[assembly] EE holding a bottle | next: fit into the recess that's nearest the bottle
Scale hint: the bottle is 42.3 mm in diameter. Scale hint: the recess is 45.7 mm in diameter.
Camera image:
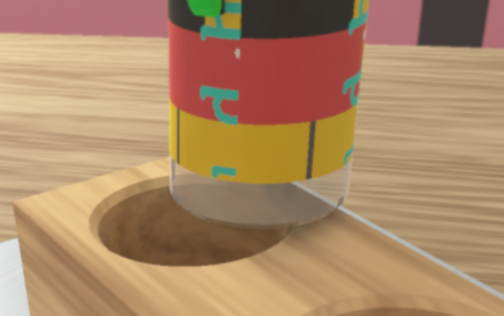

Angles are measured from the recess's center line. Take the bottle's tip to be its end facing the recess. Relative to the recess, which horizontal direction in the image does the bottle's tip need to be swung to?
Right

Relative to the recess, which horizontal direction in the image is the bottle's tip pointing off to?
Left

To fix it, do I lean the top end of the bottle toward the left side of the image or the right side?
Left side

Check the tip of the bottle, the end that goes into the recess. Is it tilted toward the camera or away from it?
Toward the camera

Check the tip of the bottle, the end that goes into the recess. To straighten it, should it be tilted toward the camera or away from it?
Away from it

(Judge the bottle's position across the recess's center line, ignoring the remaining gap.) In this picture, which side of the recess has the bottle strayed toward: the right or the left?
It has strayed toward the right.

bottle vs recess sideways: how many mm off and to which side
16.0 mm, right

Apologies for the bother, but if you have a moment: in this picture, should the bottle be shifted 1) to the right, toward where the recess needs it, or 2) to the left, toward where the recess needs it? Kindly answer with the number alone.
2

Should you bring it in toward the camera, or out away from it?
In toward the camera

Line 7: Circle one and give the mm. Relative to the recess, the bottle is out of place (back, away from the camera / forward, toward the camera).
Back, away from the camera, 4.8 mm

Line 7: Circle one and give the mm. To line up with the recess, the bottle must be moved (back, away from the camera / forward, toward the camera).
Forward, toward the camera, 4.8 mm
